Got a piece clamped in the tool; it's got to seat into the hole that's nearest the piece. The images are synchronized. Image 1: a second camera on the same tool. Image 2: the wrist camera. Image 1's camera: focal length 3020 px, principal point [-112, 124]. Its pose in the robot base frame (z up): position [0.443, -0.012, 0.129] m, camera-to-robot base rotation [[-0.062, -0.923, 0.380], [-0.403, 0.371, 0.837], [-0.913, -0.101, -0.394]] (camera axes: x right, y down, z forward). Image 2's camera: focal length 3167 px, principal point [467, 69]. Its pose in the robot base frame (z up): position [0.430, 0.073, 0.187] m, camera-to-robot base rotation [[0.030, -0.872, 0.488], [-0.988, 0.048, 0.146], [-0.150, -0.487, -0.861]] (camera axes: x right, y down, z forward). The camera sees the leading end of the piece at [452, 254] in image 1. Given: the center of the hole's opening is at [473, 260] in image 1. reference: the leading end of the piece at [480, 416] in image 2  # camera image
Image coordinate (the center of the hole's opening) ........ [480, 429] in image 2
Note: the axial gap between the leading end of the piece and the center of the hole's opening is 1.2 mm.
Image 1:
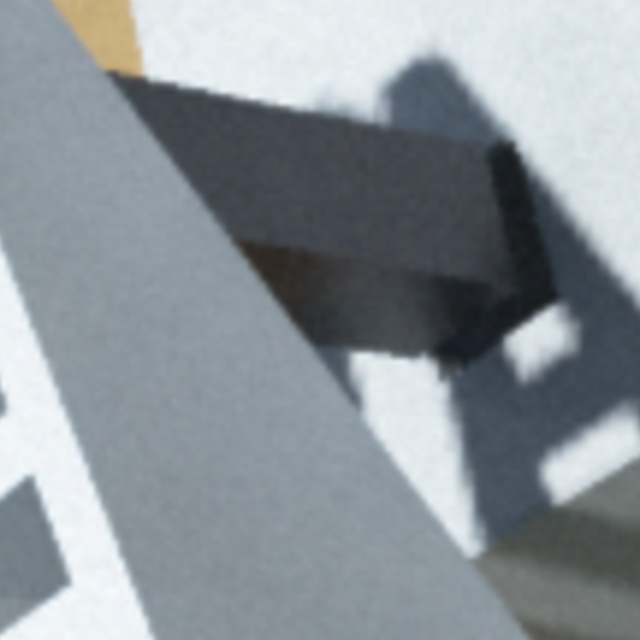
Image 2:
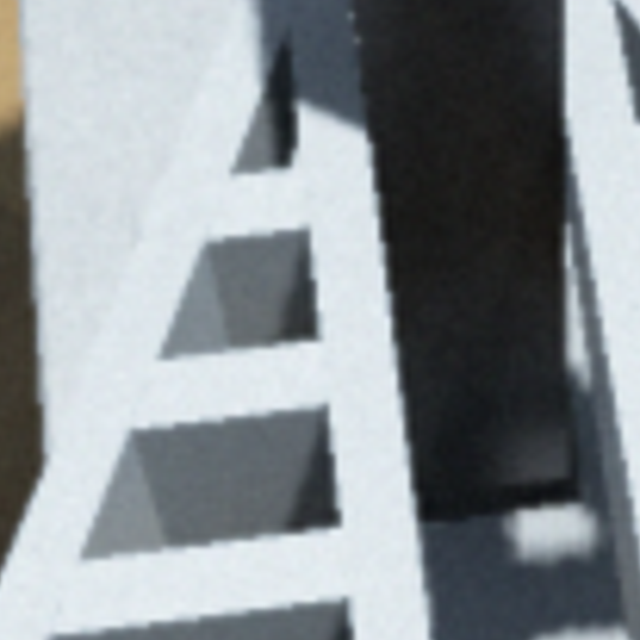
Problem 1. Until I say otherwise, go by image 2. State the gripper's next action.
It's lined up and straight, so slide it straight in.
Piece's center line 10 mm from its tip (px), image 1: [276, 222]
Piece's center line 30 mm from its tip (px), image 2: [458, 100]
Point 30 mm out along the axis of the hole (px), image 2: [458, 116]
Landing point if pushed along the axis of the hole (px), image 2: [480, 427]
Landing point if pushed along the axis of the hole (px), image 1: [472, 257]
